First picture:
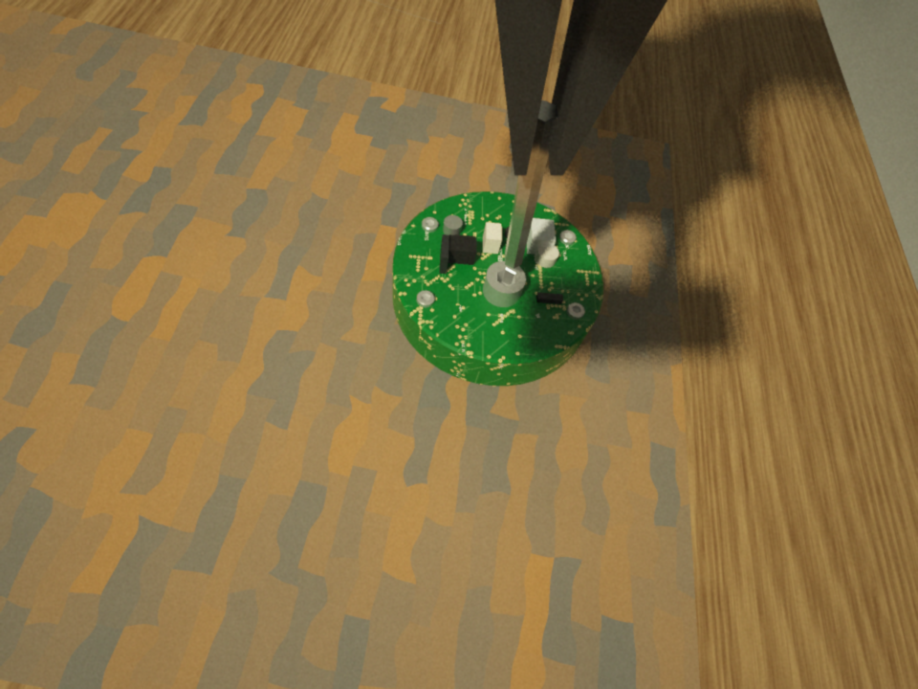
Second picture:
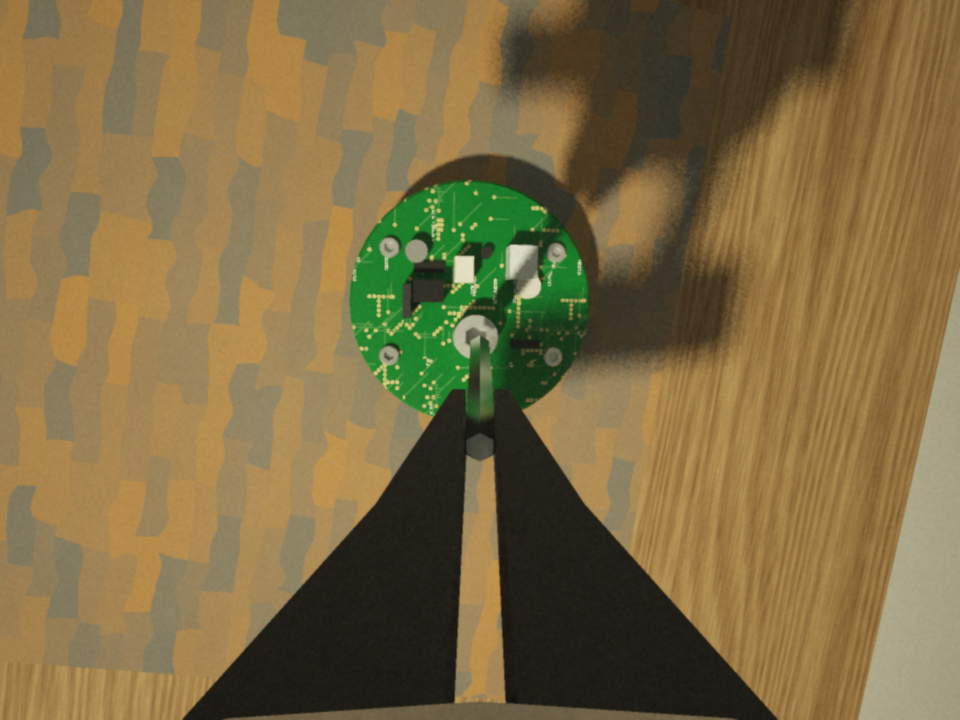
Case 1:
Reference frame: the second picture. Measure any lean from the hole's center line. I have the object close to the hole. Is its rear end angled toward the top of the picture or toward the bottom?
Bottom

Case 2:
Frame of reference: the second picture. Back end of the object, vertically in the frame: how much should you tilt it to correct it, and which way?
12°, up

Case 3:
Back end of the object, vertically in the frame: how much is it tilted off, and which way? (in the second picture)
12°, down

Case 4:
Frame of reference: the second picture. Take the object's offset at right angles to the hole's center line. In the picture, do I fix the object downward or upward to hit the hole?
Fix it upward in the picture.

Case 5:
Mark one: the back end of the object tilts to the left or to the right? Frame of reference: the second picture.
left

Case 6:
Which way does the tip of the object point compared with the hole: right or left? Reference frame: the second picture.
Right
